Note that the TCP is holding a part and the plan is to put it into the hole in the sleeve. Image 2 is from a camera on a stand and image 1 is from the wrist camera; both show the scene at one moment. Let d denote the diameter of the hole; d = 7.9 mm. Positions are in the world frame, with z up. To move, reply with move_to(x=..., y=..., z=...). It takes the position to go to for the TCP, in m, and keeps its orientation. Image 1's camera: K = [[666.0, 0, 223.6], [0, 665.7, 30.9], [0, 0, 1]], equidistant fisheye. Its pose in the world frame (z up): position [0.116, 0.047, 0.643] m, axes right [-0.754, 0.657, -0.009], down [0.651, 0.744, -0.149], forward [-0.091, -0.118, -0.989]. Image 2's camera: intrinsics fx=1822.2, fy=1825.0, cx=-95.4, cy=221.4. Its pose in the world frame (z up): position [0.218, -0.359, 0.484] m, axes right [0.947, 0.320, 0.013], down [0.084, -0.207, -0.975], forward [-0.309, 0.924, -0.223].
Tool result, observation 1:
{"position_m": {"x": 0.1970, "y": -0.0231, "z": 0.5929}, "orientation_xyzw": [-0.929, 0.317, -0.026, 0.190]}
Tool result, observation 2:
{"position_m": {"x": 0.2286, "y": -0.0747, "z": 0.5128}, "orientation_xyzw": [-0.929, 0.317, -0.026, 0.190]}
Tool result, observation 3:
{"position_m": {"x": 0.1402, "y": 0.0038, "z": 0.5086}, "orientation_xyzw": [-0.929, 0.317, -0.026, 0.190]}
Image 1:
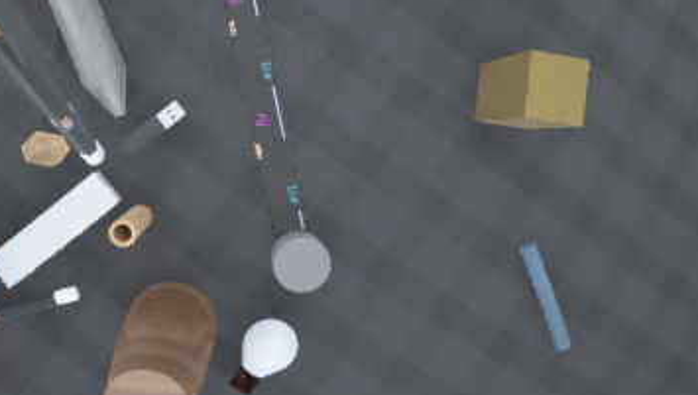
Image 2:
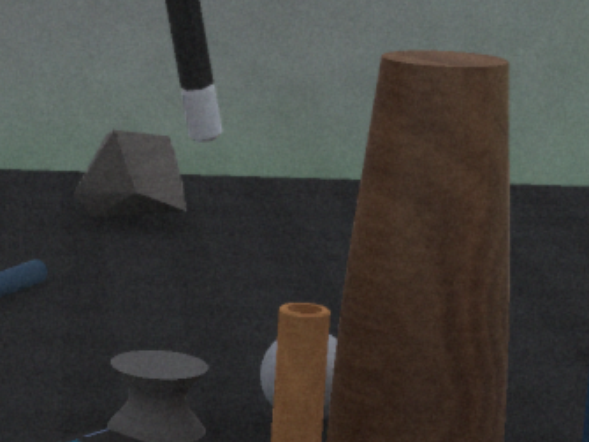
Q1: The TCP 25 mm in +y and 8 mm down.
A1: move_to(x=0.1402, y=0.0288, z=0.5006)
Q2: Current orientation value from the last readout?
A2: [-0.929, 0.317, -0.026, 0.190]
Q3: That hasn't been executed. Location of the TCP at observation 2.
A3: {"x": 0.2286, "y": -0.0747, "z": 0.5128}
